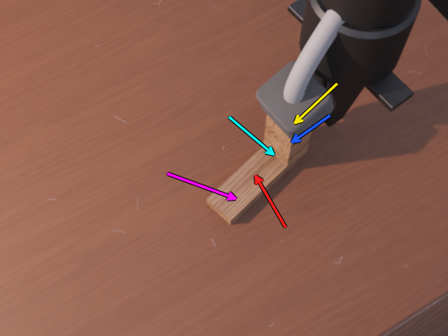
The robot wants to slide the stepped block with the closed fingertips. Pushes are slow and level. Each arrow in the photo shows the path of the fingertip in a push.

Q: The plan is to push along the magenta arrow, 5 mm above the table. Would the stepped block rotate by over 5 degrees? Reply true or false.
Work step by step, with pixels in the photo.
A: The push goes from (168, 173) to (235, 198).
In the photo, it goes mostly right.
The center of mass is at (276, 147). Projected to the push's height, it's at (274, 158).
The push's line passes below the center of mass.
Pushing right, below the center of mass, turns it counterclockwise.
Answer: true
